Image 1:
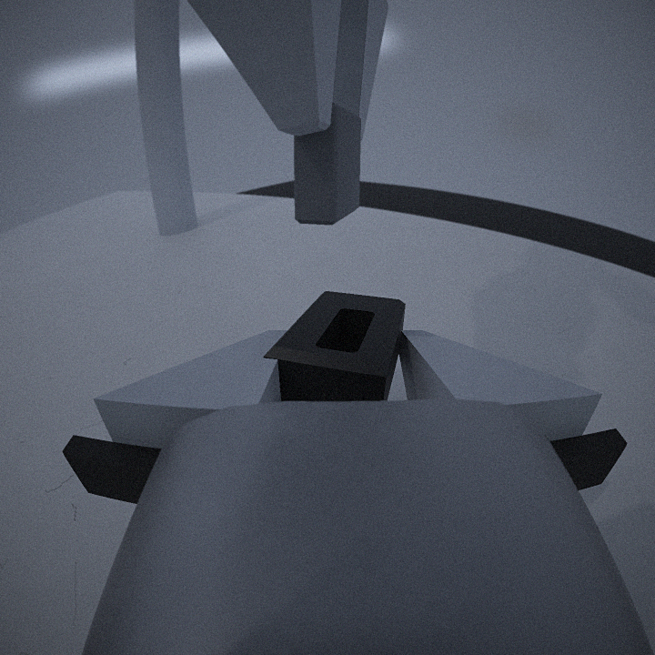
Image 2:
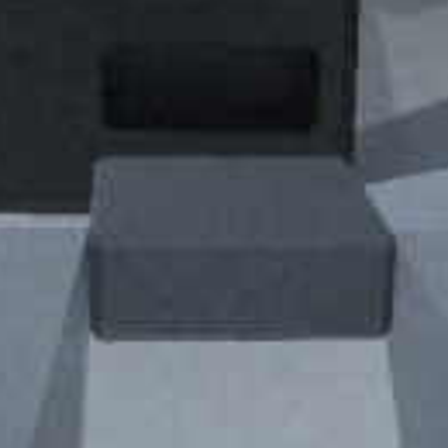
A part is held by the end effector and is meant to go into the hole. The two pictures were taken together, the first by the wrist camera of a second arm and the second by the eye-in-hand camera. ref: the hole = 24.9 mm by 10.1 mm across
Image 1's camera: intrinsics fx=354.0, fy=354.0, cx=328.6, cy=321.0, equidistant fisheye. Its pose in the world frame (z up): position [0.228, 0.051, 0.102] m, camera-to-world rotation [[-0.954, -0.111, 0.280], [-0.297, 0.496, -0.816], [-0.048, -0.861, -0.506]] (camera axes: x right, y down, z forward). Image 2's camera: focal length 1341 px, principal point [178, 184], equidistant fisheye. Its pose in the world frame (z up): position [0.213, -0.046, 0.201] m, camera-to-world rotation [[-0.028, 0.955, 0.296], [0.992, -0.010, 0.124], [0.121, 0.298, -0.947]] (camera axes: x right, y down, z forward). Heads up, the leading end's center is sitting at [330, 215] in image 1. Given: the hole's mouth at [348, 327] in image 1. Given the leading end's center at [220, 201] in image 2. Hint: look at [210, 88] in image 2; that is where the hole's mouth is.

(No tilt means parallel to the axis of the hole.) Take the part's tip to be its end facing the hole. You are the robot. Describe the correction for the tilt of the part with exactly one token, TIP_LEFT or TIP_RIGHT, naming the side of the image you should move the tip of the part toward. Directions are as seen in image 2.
TIP_RIGHT
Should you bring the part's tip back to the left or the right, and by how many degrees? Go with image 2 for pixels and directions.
The right, 3°
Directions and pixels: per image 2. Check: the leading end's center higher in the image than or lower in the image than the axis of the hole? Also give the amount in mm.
5.0 mm lower
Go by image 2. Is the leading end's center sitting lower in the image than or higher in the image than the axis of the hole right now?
lower
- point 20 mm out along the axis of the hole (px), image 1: [350, 250]
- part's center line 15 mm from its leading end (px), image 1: [330, 151]
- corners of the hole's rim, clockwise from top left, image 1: [341, 307], [375, 312], [357, 353], [313, 346]
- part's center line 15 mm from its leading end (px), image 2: [234, 251]
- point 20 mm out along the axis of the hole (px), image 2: [214, 129]
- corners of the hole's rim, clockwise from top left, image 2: [100, 43], [320, 46], [317, 133], [100, 131]
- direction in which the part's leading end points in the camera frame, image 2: [-0.04, -0.27, 0.96]
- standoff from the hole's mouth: 28.0 mm
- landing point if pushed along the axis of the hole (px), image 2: [213, 131]
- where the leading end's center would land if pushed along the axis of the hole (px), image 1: [328, 325]
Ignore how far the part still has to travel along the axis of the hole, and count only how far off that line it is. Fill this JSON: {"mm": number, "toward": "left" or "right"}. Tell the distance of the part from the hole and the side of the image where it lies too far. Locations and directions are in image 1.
{"mm": 5.0, "toward": "left"}
